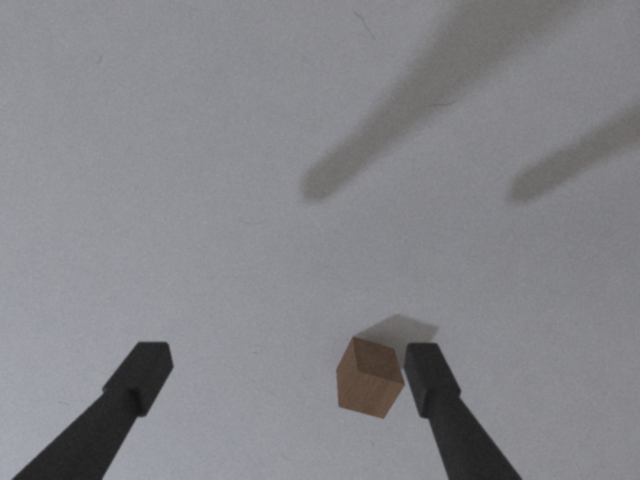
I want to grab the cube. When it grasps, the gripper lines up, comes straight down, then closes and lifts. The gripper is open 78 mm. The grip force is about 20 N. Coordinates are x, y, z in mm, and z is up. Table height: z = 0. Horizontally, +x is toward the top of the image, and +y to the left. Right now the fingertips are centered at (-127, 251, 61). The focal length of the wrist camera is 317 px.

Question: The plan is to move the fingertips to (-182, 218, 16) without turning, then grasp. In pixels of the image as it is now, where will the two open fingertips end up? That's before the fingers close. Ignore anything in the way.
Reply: (289, 375) and (435, 376)

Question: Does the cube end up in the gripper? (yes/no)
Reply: yes
